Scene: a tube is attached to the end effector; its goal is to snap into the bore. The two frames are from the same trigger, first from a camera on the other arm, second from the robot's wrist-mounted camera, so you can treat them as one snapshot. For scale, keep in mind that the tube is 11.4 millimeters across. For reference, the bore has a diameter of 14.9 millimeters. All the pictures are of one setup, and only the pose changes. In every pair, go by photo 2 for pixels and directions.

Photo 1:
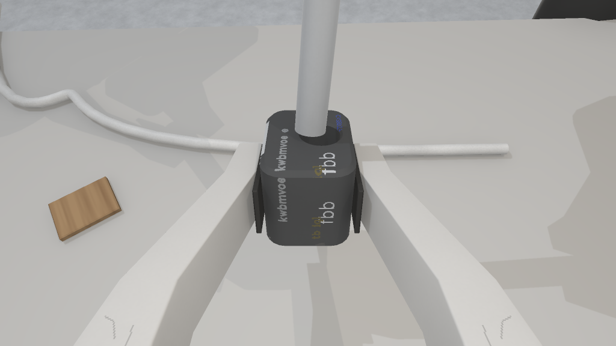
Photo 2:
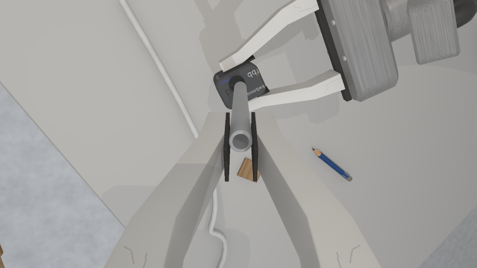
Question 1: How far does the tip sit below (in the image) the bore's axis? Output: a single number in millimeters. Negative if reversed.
3.1
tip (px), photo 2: (240, 87)
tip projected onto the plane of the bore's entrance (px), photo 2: (239, 87)

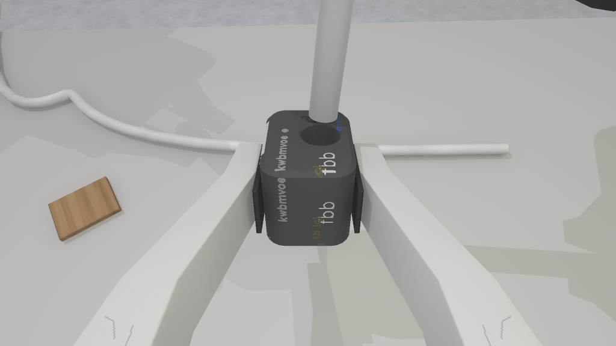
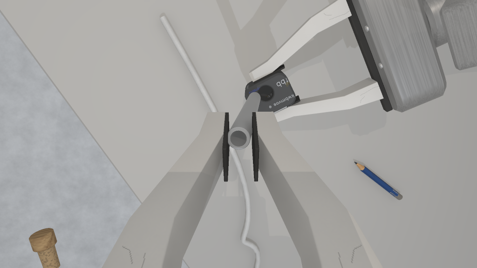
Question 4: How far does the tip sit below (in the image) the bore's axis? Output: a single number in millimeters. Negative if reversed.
4.2
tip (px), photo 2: (254, 98)
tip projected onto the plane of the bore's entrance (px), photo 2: (254, 97)
